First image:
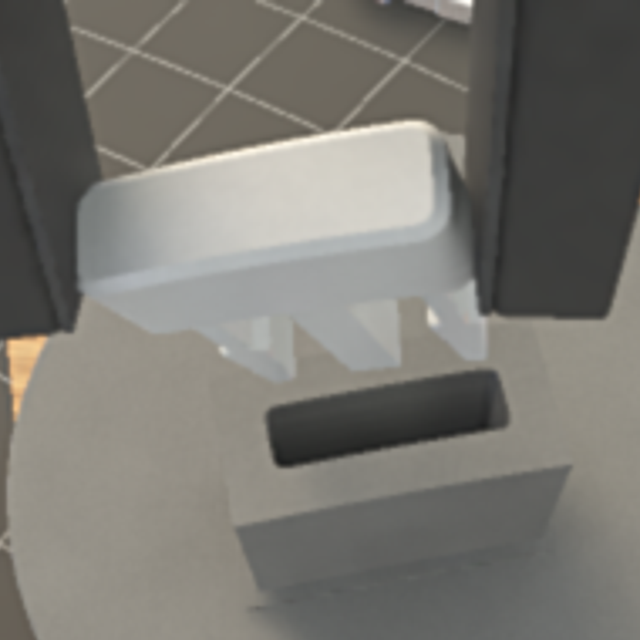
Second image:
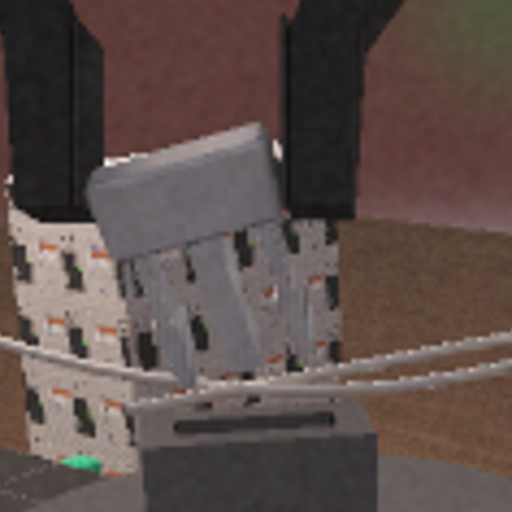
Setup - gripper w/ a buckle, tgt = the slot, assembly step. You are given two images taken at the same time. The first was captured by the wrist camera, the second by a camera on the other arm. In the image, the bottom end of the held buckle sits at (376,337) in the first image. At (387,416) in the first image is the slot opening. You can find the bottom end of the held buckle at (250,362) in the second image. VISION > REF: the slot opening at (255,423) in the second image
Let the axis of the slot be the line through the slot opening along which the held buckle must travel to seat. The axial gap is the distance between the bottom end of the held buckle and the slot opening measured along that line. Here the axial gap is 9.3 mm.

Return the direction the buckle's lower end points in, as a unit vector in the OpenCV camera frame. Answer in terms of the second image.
[0.28, 0.83, 0.47]
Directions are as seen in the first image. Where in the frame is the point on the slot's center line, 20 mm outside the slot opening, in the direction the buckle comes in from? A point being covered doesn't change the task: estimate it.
(388,331)
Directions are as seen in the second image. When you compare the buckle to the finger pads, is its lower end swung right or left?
right
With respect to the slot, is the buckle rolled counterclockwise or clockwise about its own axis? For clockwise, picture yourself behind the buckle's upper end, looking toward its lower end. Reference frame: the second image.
clockwise
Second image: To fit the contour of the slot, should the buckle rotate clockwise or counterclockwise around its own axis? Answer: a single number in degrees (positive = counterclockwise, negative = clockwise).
11
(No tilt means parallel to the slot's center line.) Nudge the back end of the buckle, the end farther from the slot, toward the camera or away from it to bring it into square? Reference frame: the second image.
Away from it
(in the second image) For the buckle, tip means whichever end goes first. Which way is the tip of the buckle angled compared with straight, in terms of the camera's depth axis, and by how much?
Away from the camera, 11°
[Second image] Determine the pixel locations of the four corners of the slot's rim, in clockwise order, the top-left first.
(173,421), (333,411), (339,425), (174,435)
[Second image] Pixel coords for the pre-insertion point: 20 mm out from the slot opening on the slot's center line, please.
(250,310)
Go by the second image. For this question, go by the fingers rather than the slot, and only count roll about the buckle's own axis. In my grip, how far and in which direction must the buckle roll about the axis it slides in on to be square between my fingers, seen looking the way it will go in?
2° clockwise
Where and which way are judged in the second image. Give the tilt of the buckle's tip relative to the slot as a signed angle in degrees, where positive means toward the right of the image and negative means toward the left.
+16°
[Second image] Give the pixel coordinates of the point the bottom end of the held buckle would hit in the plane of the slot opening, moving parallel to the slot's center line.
(252,414)
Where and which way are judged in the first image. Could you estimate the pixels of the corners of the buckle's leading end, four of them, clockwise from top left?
(269,320), (484,294), (489,359), (271,382)
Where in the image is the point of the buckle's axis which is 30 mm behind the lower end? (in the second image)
(192,207)
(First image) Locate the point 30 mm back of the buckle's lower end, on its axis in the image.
(285,242)
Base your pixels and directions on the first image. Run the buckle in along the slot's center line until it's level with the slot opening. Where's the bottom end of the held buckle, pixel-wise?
(376,376)
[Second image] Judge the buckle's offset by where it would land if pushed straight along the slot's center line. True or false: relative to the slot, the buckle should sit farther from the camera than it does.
False
